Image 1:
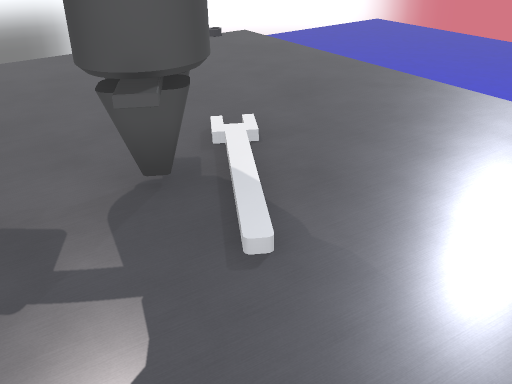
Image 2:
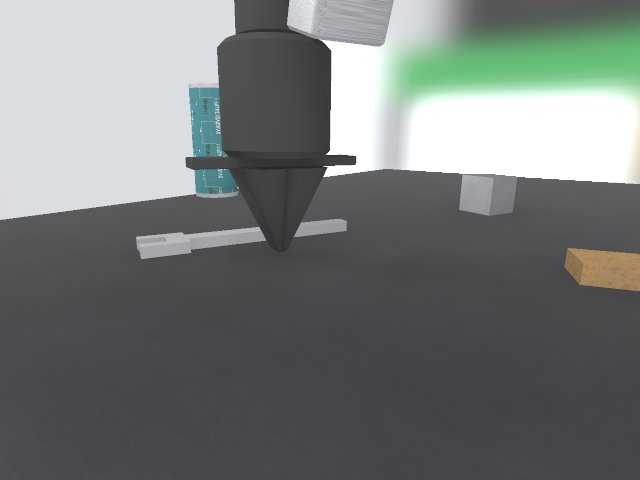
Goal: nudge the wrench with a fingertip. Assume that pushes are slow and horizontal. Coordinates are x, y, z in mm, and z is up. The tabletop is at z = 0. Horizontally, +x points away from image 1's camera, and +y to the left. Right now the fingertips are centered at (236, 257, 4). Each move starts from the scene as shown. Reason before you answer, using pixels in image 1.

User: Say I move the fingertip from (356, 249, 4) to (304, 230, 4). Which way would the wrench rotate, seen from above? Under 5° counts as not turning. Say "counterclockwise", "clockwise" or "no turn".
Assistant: Center of mass: (241, 162)
Path: (195, 104) to (216, 127)
Looking along the push, its line passes 2 mm left of the center of mass.
That leaves almost no lever to turn it.
Answer: no turn

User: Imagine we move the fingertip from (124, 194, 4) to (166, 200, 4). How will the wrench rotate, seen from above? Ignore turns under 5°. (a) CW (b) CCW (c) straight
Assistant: Center of mass: (241, 162)
Path: (285, 303) to (266, 240)
The line of the push goes through the center of mass.
That leaves almost no lever to turn it.
Answer: c

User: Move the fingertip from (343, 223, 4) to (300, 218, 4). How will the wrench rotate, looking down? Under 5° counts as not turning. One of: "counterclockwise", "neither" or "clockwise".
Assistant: Center of mass: (241, 162)
Path: (230, 109) to (234, 130)
The line of the push goes through the center of mass.
That leaves almost no lever to turn it.
Answer: neither

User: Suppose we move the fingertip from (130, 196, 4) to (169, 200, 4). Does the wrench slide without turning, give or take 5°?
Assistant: Center of mass: (241, 162)
Path: (278, 291) to (265, 236)
Looking along the push, its line passes 3 mm right of the center of mass.
That leaves almost no lever to turn it.
Answer: Yes.
